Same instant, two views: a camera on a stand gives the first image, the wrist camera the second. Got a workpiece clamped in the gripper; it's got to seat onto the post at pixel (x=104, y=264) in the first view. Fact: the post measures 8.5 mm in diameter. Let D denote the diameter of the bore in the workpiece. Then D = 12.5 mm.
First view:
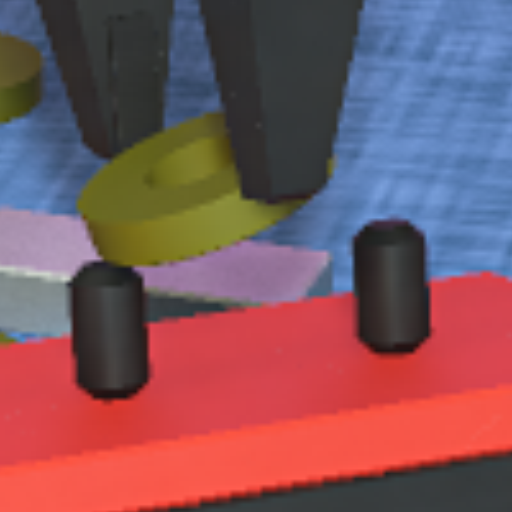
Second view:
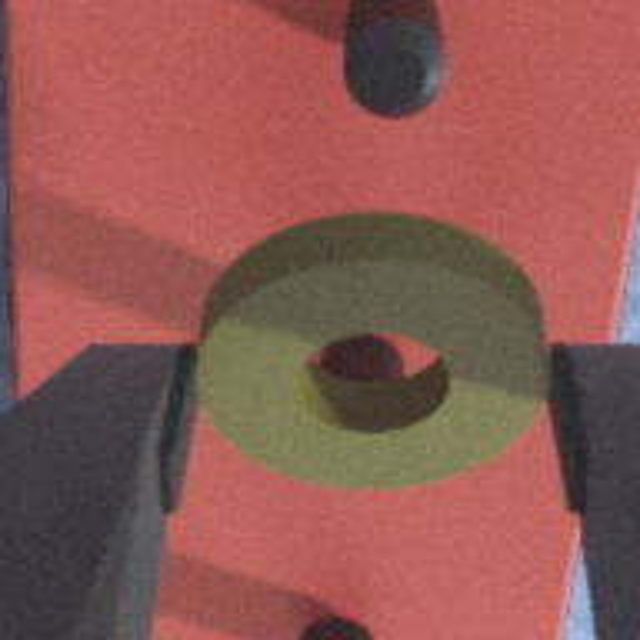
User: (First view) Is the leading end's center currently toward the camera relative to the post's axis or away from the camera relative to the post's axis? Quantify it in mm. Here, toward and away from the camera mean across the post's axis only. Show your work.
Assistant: The first view: leading end at (215, 204), post at (104, 264)
The second view: leading end at (372, 334), post at (361, 442)
Let g be the gap along the axis, d the offset away from the first view's camera, and s the offset to the right in the first view
s ≈ 12.8 mm
In the first view it looks 5.8 mm out along the axis: 0.98 g + 0.19 d = 5.8
In the second view it looks 0.8 mm across the axis (right is positive): -0.9 d + 0.43 s = 0.8
Solving: g = 4.9 mm, d = 5.2 mm
Final answer: 5.2 mm away
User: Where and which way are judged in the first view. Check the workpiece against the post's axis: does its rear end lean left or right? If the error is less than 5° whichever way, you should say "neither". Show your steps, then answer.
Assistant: Leading end at (215, 204)
10 mm back along its center line: (183, 126)
If it were straight, that would be at (209, 116)
The difference has a component of 26.4 px left
At about 9.02 px/mm, that's 26.4 / 9.02 = 2.9 mm
Its rear end leans asin(2.9 / 10) = 17° that way, so its leading end points right
Final answer: left
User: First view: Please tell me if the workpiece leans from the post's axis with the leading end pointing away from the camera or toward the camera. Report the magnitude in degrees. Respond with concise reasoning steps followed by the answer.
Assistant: If it were straight, the workpiece would be seen about 80° from end-on
It's seen about 70° from end-on
Its rear end leans 80 - 70 = 10° toward the camera, so its leading end points away from the camera
Final answer: 10° away
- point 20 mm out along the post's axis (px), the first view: (91, 86)
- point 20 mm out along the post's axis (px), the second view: (359, 576)
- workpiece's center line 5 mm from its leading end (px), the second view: (373, 379)
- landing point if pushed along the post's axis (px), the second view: (372, 307)
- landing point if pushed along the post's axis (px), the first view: (218, 247)
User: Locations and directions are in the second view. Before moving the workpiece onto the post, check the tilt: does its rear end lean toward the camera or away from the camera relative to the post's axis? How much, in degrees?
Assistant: 20° away
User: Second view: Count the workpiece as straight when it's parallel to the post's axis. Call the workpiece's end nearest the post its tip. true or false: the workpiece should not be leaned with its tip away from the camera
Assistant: false
